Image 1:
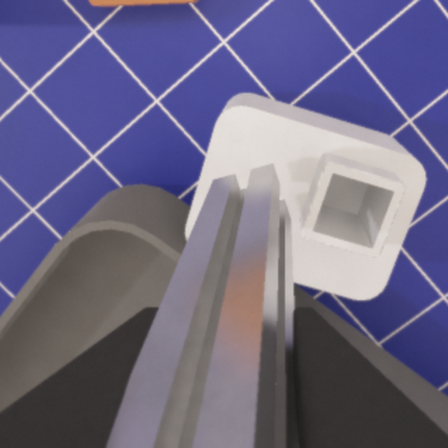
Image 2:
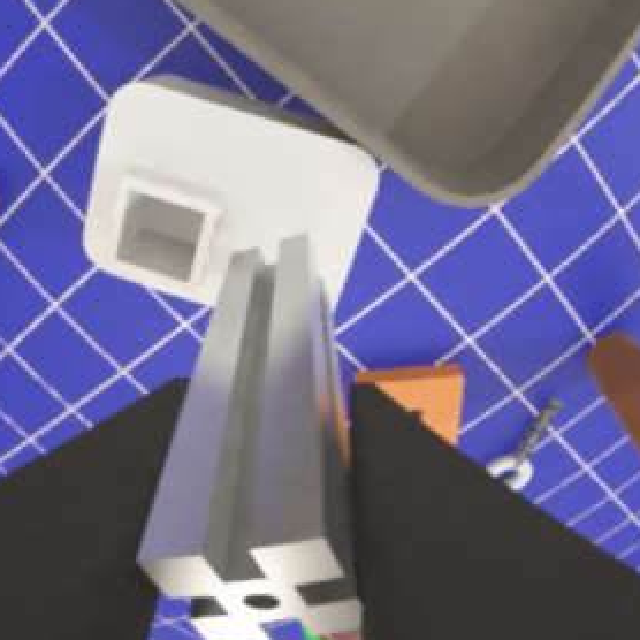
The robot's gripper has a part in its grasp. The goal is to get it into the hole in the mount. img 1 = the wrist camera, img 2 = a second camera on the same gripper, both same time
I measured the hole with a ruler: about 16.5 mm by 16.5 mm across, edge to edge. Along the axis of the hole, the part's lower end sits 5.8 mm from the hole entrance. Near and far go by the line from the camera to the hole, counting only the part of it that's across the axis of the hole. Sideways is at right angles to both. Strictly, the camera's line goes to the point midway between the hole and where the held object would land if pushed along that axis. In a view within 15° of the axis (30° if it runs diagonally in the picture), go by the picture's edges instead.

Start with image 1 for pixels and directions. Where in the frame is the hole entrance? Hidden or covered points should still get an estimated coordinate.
(353, 211)

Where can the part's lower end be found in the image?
(252, 199)

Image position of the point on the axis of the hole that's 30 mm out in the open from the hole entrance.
(383, 282)

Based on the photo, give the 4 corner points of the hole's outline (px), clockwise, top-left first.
(332, 172), (394, 191), (372, 248), (312, 231)

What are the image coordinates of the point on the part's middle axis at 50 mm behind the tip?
(222, 379)

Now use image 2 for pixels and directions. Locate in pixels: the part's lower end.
(281, 277)

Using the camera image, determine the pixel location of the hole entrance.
(158, 237)

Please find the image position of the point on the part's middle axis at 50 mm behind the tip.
(269, 454)

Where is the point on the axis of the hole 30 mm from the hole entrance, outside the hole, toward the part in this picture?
(108, 306)

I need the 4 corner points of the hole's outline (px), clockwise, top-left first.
(128, 188), (206, 212), (188, 283), (115, 259)

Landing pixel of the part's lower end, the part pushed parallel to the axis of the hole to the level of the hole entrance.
(283, 265)

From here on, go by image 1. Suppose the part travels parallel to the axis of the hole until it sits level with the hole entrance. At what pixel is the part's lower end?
(253, 190)

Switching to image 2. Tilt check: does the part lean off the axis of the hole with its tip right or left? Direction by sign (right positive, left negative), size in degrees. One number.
-1

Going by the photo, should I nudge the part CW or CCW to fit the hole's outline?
Nudge it 34° CW.

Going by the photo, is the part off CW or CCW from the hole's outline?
It's off 34° CCW.

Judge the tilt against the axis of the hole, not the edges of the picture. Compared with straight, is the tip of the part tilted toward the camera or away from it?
The tip is tilted 2° away from the camera.

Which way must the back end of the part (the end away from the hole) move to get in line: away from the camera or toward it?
Away from the camera

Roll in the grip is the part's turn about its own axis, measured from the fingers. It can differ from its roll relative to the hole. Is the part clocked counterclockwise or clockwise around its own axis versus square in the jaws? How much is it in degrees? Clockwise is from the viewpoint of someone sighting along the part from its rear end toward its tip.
counterclockwise, 17°

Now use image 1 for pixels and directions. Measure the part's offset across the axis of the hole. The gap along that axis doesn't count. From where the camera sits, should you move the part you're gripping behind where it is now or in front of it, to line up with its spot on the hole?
Behind

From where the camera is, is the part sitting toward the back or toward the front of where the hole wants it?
front

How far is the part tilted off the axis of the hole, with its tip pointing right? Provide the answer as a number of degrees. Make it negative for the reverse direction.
2

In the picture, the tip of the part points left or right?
right
